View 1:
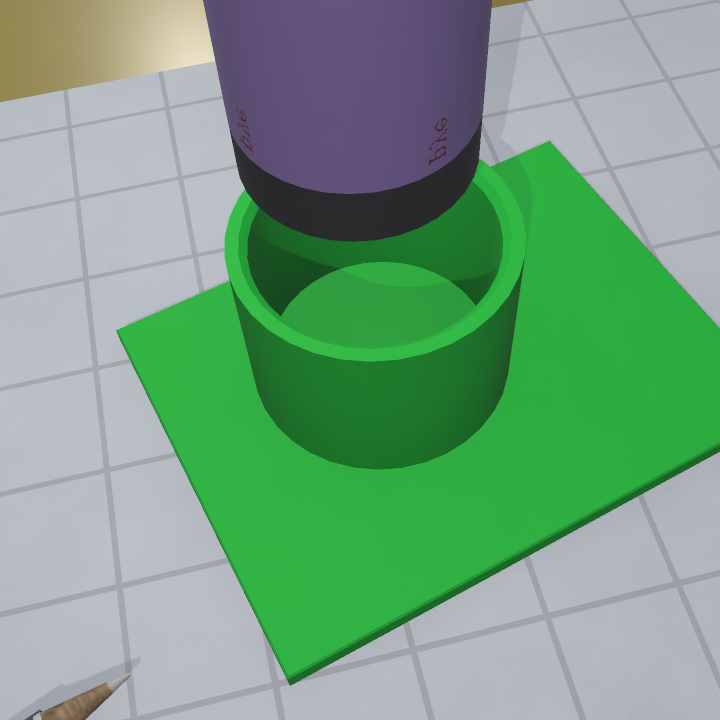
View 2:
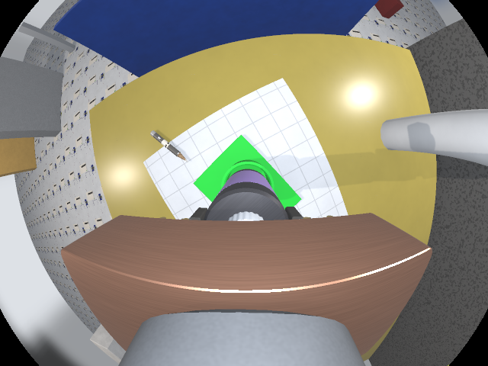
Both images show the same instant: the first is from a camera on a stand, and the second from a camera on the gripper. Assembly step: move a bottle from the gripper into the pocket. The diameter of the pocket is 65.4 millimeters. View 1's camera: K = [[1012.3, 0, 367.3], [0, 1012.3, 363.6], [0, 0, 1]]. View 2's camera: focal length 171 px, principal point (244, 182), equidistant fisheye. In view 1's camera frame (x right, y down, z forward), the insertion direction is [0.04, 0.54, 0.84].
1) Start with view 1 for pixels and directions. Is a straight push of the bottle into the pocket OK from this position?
Yes. It's lined up and straight, so push it straight in.
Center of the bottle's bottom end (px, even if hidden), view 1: (358, 153)
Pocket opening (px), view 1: (374, 235)
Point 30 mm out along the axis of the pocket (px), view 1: (369, 150)
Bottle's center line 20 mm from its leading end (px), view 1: (354, 86)
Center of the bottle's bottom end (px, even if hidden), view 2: (247, 190)
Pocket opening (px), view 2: (247, 188)
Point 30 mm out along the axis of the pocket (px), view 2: (247, 193)
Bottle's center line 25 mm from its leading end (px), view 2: (247, 195)
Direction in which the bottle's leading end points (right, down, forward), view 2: [0.03, -0.18, 0.98]
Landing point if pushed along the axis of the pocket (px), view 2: (247, 186)
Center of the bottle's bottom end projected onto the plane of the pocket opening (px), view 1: (363, 233)
